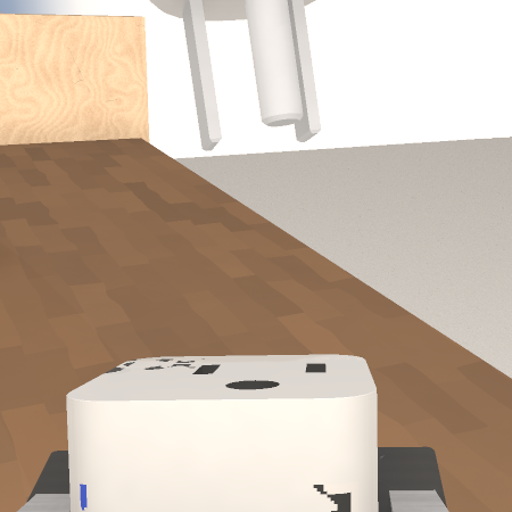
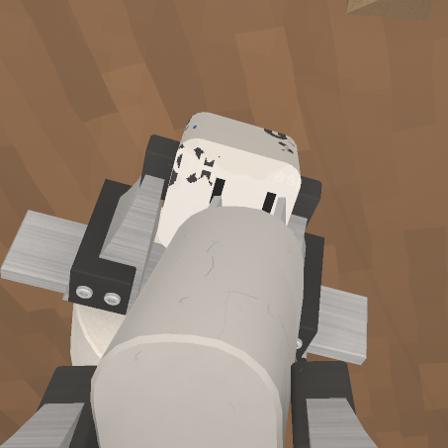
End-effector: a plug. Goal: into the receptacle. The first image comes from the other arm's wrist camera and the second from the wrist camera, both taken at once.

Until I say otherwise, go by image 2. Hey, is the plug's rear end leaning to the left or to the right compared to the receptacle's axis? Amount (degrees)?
left, 7°
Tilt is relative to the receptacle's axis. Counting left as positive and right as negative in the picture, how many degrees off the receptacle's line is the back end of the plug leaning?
7°
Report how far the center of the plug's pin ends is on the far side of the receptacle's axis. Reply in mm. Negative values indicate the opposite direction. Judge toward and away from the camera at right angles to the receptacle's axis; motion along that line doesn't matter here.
-9.6
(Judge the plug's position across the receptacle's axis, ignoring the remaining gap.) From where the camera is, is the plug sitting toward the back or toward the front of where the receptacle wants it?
front
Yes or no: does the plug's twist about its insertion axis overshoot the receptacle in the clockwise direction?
No
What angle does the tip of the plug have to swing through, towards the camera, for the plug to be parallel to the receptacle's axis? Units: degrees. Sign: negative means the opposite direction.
2
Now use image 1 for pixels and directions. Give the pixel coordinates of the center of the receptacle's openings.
[257, 375]
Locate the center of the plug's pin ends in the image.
[270, 133]
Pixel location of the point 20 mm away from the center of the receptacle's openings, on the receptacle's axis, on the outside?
[253, 192]
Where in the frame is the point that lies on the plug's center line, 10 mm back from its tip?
[259, 50]
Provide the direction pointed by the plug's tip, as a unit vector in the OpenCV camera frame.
[0.14, 0.99, 0.05]
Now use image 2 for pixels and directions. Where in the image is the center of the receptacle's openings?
[237, 217]
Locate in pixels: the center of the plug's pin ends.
[251, 234]
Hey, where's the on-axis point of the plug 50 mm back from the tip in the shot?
[200, 385]
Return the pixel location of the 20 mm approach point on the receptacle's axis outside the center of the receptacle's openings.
[233, 256]
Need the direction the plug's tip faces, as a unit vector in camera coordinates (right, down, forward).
[0.11, -0.42, 0.90]
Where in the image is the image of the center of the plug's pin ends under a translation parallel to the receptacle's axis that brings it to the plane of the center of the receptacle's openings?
[253, 182]
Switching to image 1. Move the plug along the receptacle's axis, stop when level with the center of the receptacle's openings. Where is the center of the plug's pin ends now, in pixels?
[275, 362]
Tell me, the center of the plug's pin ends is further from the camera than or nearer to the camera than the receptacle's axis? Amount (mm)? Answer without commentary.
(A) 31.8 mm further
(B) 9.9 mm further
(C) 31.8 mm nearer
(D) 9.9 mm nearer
B
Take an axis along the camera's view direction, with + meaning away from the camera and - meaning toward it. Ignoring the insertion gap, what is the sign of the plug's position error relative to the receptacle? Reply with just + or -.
+
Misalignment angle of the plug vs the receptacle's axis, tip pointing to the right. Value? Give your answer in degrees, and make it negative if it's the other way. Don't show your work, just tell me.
7
